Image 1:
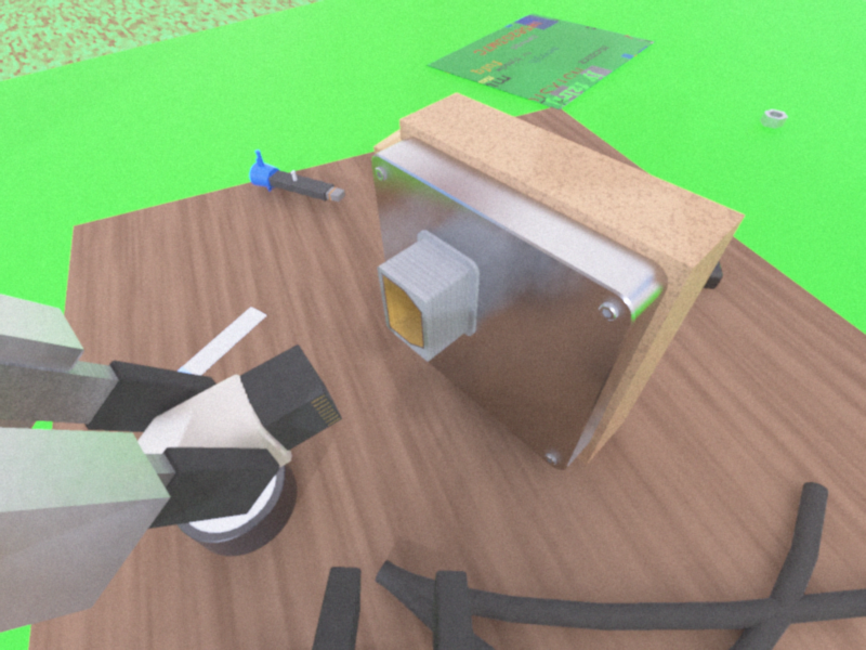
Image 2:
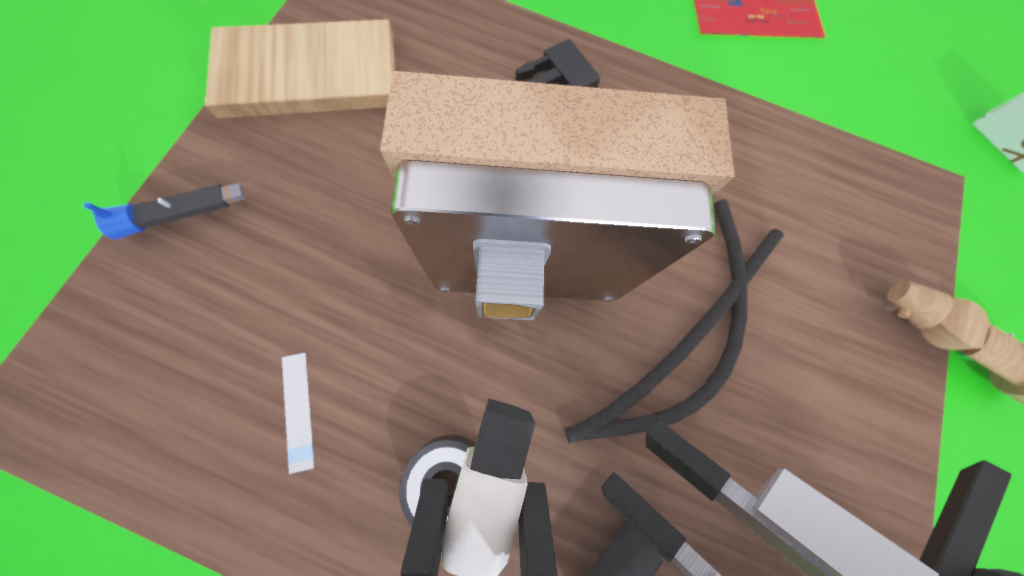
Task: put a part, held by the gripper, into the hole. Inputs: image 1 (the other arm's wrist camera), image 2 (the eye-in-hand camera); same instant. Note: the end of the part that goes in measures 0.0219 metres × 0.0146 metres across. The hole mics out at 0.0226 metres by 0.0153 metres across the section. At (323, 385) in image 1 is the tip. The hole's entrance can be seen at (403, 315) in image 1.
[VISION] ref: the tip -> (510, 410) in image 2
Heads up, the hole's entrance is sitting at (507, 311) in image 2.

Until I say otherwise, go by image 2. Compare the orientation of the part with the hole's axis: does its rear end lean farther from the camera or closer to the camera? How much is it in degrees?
Farther, 7 degrees

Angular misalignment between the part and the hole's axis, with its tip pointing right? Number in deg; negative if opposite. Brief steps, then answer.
Tip at (510, 410)
30 mm back along its center line: (482, 511)
If it were straight, that would be at (505, 519)
The difference has a component of 23.2 px left
At about 3.42 px/mm, that's 23.2 / 3.42 = 6.8 mm
Its rear end leans asin(6.8 / 30) = 13° that way, so its tip points right
Answer: 13
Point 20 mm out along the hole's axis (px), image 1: (349, 354)
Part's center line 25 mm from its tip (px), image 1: (233, 436)
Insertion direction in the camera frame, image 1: [0.72, -0.54, 0.43]
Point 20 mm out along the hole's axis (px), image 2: (504, 374)
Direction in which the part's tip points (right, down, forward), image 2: [0.27, -0.95, 0.14]
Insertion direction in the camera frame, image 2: [0.05, -0.97, 0.25]
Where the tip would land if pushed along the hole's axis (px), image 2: (514, 312)
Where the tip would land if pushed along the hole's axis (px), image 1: (409, 322)

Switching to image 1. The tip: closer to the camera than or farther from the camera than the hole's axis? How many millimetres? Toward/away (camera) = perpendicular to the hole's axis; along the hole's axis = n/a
Closer, 0.5 mm
